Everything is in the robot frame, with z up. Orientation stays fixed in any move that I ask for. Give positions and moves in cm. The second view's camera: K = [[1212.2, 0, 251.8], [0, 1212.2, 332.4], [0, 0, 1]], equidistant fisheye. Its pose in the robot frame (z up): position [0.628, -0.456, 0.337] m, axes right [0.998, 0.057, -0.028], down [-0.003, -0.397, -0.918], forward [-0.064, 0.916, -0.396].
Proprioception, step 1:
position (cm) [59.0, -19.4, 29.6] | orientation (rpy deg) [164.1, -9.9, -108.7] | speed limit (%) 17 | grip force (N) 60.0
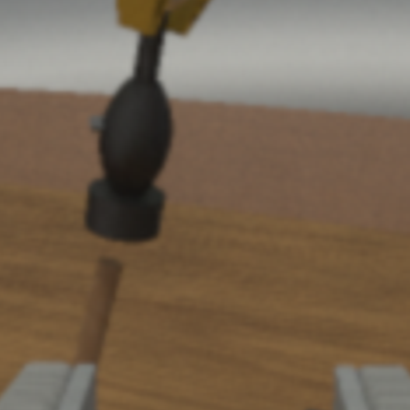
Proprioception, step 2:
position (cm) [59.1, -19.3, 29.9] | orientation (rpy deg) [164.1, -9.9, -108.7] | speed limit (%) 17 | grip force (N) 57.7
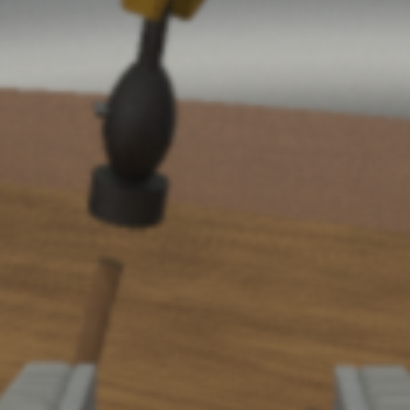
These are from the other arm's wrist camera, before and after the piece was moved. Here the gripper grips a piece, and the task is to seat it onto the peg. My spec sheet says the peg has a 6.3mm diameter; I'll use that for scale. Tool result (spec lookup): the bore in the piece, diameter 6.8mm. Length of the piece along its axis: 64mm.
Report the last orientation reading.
[164.1, -9.9, -108.7]
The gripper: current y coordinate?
-19.3 cm
